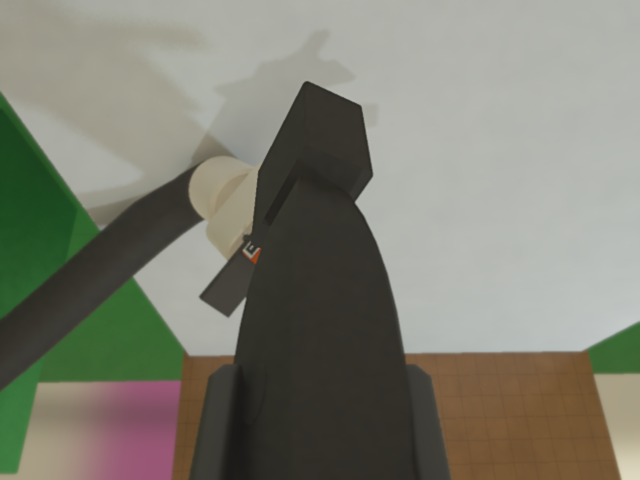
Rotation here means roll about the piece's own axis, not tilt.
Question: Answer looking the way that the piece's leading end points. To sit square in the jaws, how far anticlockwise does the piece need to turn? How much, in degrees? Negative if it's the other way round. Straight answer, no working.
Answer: 27

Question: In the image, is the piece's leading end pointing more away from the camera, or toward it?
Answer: away
